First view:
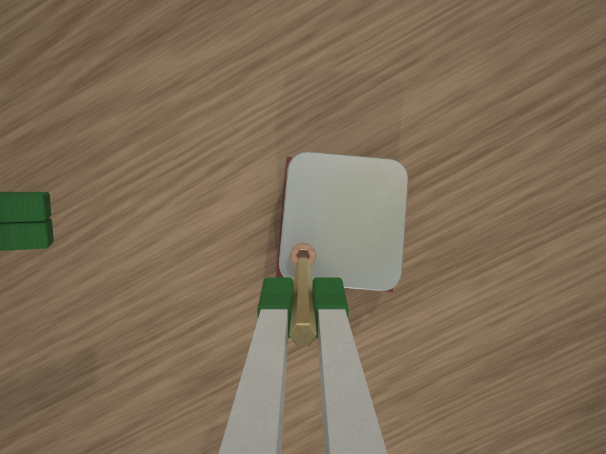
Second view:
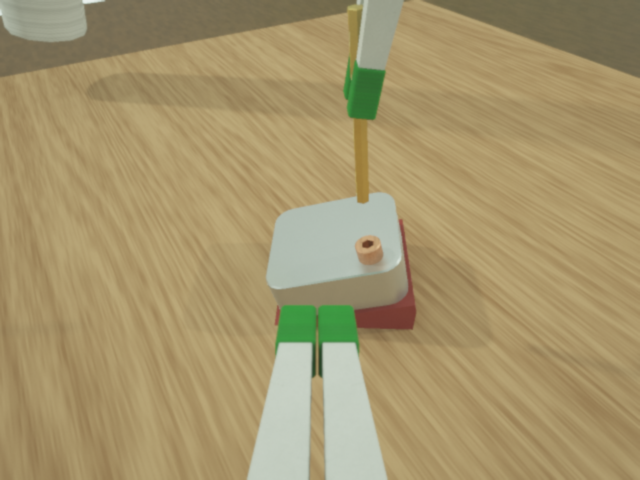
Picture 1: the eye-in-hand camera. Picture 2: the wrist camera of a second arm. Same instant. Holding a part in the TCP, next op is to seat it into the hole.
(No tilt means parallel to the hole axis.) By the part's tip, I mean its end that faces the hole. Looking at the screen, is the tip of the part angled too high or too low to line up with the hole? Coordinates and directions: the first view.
Too high
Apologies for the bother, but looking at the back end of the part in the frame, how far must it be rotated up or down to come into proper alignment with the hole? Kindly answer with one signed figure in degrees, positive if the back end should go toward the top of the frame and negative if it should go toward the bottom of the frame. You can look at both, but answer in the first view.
+10°
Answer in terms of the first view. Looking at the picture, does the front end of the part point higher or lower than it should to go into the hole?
higher
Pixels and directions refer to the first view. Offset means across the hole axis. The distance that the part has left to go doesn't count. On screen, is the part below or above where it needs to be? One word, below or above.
below
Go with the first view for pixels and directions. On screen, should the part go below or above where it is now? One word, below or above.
above
